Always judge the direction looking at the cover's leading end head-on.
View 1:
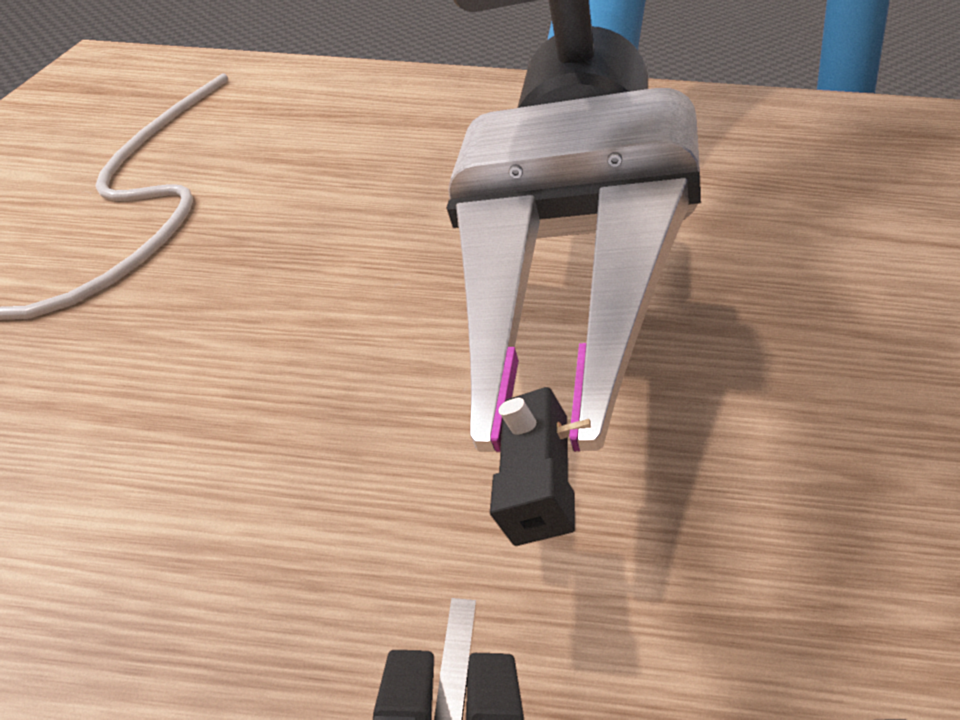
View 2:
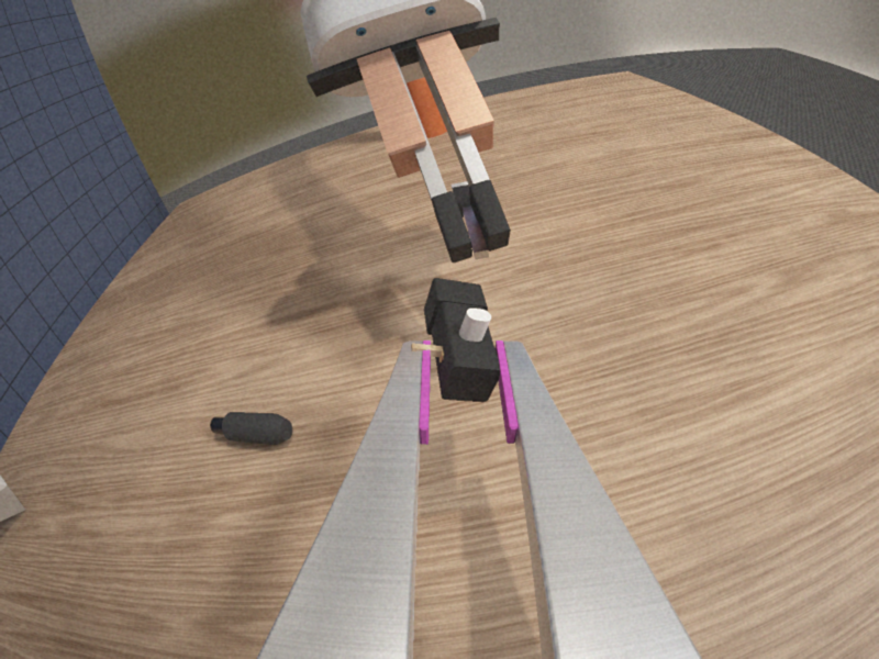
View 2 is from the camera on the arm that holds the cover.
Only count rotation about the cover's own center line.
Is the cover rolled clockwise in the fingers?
No
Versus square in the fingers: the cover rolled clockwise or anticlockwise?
Anticlockwise
